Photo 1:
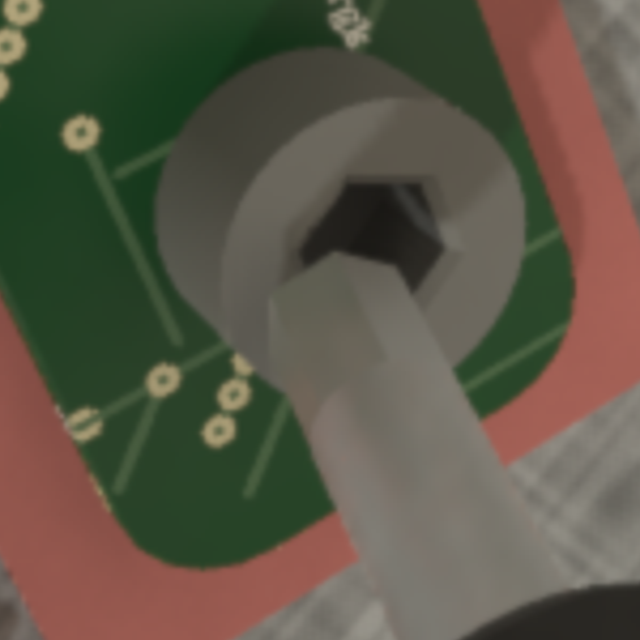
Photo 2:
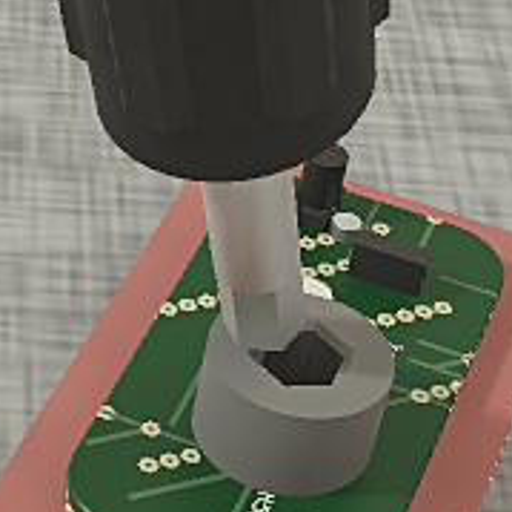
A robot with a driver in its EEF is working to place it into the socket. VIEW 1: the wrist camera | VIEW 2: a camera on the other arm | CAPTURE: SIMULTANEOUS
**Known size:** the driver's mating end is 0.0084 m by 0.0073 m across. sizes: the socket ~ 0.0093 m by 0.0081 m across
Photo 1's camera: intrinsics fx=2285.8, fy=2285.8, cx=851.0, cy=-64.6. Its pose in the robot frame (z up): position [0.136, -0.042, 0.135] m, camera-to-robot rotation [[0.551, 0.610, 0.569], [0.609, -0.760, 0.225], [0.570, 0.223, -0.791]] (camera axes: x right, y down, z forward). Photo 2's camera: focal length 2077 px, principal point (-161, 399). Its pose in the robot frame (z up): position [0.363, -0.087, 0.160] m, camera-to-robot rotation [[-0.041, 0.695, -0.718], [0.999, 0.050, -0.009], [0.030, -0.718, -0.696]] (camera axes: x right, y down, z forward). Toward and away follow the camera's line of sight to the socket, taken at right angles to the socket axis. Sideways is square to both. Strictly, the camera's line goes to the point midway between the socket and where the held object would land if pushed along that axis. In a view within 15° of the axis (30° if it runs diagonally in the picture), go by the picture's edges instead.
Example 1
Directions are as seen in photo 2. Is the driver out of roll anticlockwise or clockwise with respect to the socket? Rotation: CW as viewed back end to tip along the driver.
Clockwise

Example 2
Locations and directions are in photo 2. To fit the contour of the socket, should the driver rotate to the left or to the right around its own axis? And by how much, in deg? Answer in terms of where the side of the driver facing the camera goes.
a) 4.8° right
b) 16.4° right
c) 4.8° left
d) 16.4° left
b

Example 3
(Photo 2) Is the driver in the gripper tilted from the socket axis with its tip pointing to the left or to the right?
Right

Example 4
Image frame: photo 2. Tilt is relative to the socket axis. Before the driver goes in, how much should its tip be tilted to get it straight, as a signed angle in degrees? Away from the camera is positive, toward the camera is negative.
-12.9°

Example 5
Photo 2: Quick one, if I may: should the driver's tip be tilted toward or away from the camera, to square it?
Toward

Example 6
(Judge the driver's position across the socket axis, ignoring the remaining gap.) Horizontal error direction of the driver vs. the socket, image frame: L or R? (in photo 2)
L

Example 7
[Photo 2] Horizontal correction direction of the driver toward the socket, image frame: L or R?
R

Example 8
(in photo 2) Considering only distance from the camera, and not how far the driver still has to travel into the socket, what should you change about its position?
Move it closer to the camera
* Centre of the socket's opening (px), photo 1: (379, 254)
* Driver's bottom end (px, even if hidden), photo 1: (329, 304)
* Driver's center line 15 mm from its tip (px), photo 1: (418, 484)
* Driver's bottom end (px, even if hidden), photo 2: (265, 324)
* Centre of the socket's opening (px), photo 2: (301, 352)
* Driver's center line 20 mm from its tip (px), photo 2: (248, 192)
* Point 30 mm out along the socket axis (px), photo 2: (361, 110)
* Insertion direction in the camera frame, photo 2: [-0.03, 0.72, 0.70]
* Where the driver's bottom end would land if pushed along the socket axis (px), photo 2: (261, 339)
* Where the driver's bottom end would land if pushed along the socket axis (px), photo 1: (315, 291)
